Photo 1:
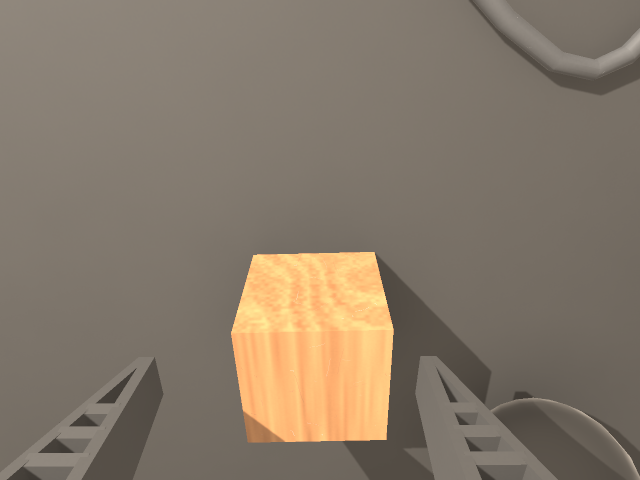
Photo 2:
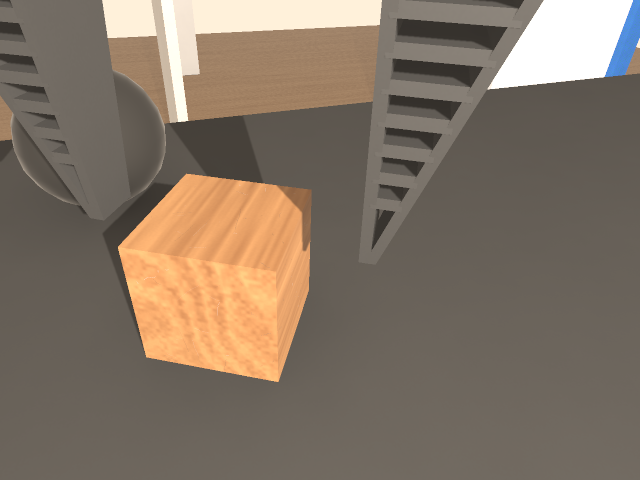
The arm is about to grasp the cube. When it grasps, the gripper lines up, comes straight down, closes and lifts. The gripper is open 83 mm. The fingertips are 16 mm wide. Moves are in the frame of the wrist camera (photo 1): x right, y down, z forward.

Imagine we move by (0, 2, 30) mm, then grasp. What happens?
It's held firmly, and lifts cleanly.
